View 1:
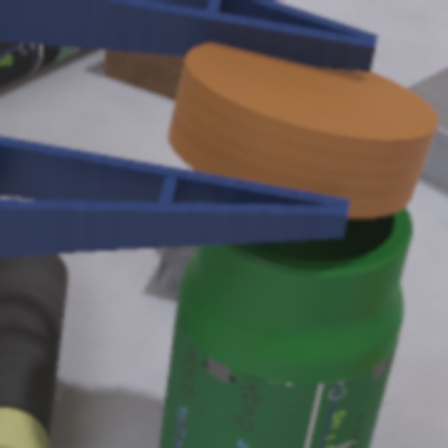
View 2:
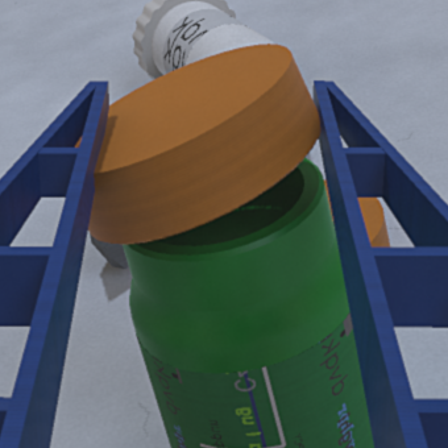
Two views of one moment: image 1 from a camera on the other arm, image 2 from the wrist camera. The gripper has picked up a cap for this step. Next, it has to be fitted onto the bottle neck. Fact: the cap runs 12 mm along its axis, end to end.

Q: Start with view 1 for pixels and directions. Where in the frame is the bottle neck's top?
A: [308, 211]
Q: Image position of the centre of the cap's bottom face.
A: [289, 164]
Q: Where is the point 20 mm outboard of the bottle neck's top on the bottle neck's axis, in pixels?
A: [331, 90]
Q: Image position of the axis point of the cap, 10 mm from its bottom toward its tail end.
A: [308, 99]
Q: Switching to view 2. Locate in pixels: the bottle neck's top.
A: [218, 196]
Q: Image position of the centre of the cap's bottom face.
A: [203, 171]
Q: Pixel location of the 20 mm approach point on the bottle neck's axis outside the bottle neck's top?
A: [189, 83]
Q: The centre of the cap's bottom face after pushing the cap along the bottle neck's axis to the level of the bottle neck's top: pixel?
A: [214, 210]
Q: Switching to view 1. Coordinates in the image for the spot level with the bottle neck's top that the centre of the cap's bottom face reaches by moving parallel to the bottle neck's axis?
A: [282, 204]
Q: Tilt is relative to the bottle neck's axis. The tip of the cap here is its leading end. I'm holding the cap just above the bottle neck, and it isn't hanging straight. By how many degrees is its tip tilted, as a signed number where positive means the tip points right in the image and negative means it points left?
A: -6°
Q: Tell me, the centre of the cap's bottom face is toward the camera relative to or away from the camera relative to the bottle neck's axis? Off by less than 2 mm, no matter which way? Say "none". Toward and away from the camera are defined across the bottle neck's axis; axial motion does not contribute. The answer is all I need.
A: none
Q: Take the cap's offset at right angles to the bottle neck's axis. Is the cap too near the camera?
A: No
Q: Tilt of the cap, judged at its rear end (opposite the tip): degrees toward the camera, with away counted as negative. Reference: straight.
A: -12°
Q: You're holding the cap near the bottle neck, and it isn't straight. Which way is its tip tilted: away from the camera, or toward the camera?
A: toward
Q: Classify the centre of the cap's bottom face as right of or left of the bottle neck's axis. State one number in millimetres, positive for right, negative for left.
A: -4
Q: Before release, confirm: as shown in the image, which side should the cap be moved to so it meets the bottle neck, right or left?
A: Right
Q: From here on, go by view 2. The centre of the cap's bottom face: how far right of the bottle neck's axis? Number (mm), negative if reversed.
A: -1
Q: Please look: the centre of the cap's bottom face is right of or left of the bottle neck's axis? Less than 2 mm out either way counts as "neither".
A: neither
